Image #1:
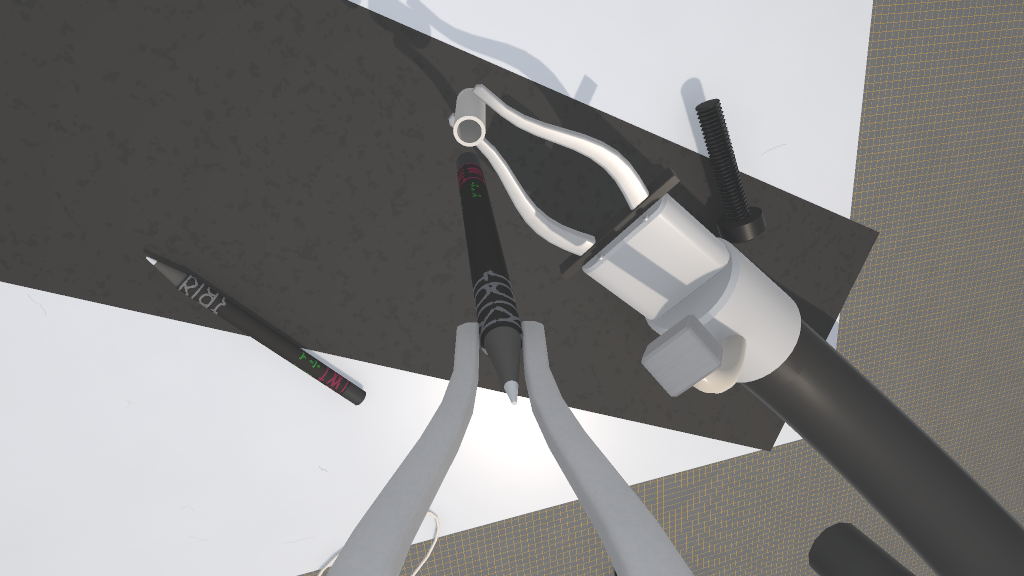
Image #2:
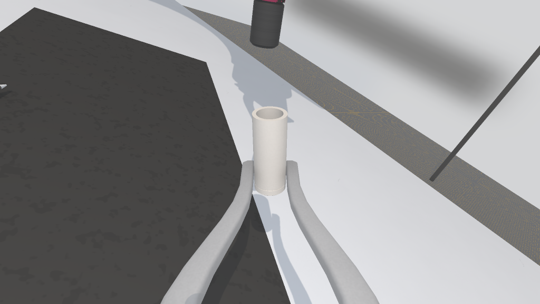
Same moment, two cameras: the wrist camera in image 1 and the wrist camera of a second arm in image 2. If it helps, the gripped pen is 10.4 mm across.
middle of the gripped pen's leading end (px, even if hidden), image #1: (468, 163)
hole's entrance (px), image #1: (469, 131)
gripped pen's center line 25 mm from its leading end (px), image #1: (472, 185)
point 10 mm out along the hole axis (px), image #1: (468, 140)
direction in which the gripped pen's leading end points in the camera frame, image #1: [-0.13, -0.51, 0.85]
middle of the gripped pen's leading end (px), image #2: (263, 45)
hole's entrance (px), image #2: (269, 113)
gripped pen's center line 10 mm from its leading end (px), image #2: (267, 15)
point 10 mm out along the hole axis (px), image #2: (269, 89)
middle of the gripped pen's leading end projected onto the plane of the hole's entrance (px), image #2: (264, 115)
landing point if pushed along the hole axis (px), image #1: (469, 137)
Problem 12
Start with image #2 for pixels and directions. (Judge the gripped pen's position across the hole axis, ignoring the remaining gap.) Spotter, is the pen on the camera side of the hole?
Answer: Yes
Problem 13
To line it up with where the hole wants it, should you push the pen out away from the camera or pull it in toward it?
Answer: Push out
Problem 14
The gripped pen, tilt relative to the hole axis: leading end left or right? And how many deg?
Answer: 8 degrees left
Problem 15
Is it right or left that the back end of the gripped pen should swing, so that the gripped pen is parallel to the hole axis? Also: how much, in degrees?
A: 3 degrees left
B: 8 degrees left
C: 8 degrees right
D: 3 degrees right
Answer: B
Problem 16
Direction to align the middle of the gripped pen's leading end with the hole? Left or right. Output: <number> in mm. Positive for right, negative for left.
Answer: 2.1
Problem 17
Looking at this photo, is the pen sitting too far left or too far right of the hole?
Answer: It's sitting too far left.
